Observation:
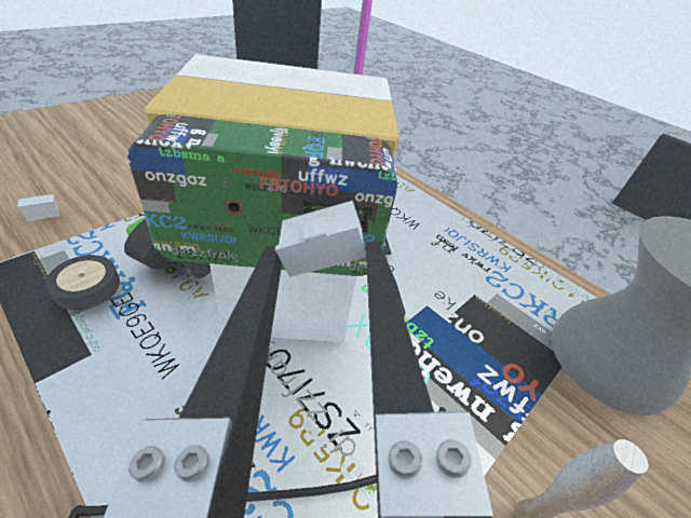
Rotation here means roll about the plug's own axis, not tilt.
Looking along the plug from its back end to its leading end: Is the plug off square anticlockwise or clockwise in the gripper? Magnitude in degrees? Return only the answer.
12.8 degrees anticlockwise
